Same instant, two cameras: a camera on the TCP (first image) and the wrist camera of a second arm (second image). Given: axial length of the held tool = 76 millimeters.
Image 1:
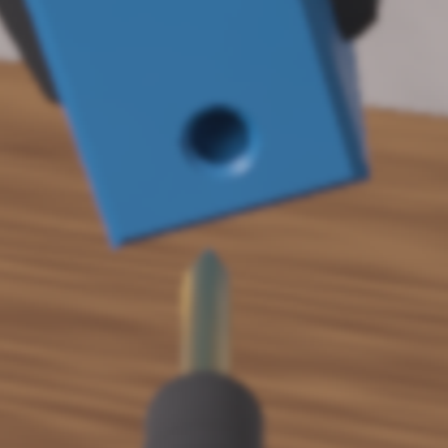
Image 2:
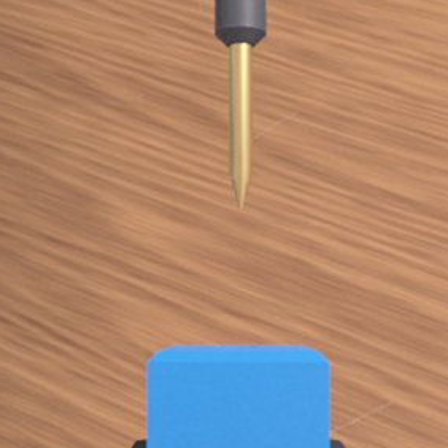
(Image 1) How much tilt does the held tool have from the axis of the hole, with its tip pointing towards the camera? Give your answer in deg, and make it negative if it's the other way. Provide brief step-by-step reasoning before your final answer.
If it were straight, the held tool would be seen about 25° from end-on
It's seen about 25° from end-on
Its rear end leans 25 - 25 = 0°
Answer: 0
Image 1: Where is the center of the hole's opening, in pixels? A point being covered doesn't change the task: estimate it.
(220, 141)
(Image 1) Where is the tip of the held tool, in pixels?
(208, 250)
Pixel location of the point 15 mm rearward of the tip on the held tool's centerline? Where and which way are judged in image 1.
(206, 339)
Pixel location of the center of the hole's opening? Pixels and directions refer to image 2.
(235, 346)
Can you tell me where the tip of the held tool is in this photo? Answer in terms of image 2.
(240, 207)
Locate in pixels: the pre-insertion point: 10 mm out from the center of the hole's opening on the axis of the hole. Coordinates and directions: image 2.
(235, 281)
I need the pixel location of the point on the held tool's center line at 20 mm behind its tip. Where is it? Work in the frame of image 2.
(240, 80)
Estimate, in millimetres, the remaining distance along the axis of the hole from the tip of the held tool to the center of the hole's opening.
21.4 mm
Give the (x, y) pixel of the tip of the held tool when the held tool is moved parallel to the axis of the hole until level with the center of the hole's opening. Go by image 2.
(240, 346)
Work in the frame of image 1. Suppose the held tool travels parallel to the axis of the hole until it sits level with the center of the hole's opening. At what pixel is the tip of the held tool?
(211, 143)
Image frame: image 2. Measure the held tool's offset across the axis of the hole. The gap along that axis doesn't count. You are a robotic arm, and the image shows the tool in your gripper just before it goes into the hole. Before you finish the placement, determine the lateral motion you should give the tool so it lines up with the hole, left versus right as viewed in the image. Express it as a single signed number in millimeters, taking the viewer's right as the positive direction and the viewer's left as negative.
-0.8 mm
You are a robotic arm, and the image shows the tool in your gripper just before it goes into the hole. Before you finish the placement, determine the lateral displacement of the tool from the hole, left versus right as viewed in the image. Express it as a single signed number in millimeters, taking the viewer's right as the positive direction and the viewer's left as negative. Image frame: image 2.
+0.8 mm
